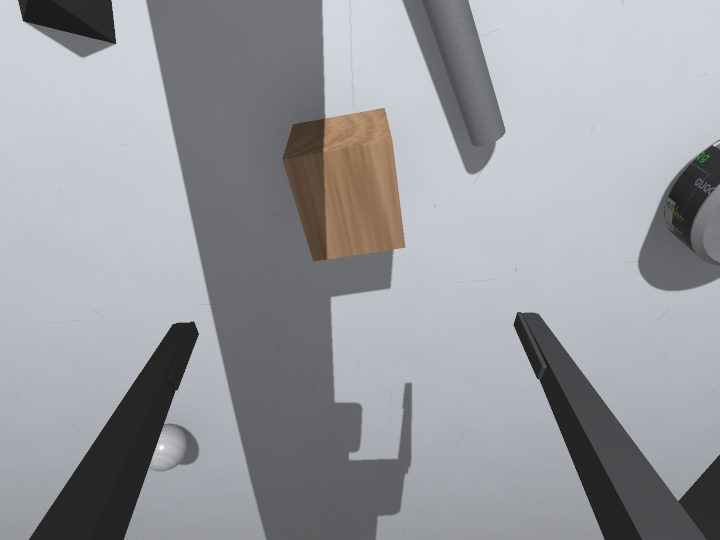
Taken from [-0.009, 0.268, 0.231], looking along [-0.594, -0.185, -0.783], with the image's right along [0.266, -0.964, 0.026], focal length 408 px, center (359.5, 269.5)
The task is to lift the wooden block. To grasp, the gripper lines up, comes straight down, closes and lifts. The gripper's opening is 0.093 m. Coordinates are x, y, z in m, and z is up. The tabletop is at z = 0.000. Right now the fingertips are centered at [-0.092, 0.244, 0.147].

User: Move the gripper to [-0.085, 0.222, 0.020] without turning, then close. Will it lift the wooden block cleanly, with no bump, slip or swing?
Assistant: No

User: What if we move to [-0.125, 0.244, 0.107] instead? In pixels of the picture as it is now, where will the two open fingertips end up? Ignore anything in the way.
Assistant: [222, 310] and [444, 304]

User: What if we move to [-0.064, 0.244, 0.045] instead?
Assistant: [264, 118] and [471, 113]

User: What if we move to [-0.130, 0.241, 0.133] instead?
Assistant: [213, 369] and [459, 361]

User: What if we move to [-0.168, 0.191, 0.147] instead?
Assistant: [319, 469] and [536, 462]
